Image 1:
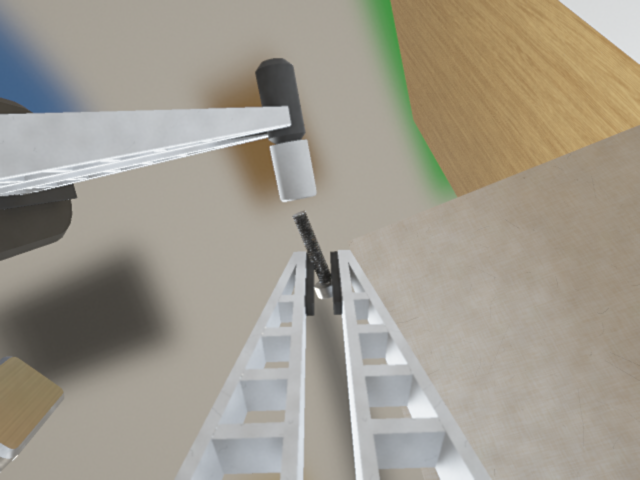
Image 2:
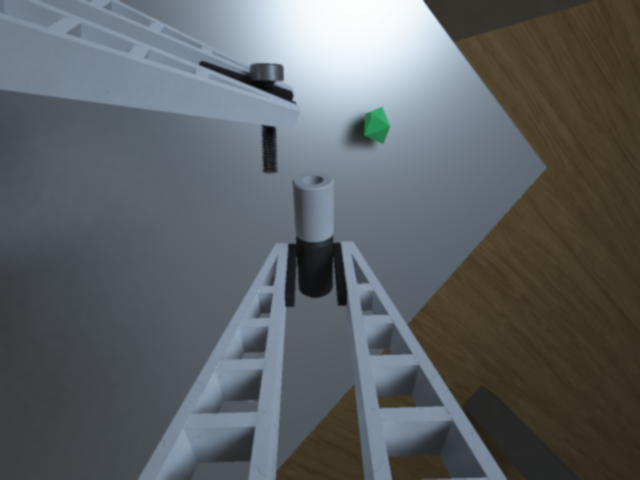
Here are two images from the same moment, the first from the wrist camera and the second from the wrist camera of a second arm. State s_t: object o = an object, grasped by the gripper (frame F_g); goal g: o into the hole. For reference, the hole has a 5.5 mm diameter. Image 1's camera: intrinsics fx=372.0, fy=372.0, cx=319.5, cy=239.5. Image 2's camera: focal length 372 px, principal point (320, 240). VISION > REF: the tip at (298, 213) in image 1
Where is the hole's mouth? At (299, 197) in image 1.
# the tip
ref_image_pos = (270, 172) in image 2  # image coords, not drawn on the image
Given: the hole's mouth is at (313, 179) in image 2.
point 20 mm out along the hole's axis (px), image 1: (311, 263)
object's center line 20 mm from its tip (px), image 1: (326, 279)
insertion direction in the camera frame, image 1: [-0.18, -0.96, -0.21]
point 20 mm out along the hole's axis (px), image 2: (311, 98)
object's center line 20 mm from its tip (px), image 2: (267, 84)
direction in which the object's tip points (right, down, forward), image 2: [-0.01, 0.93, 0.36]
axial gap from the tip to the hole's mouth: 3.1 mm
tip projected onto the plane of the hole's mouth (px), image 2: (271, 183)
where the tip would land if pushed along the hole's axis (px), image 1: (296, 201)
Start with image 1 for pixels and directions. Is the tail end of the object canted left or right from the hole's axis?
right
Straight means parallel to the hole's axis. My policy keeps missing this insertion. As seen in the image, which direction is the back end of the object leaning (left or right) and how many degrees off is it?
Right, 11.4 degrees
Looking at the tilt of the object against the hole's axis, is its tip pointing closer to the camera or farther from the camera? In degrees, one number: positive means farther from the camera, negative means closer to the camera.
-2.6
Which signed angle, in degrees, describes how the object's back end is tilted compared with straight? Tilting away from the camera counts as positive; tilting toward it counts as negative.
+2.6°
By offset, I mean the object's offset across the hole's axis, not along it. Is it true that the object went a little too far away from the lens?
No
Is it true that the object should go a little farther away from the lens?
Yes
